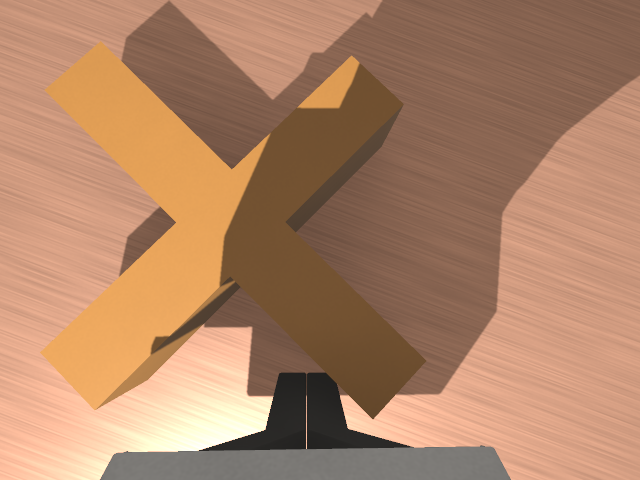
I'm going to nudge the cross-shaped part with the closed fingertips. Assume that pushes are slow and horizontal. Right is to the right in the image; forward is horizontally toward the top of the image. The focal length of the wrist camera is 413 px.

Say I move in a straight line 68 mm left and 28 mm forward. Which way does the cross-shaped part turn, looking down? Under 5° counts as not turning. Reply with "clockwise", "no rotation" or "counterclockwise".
clockwise
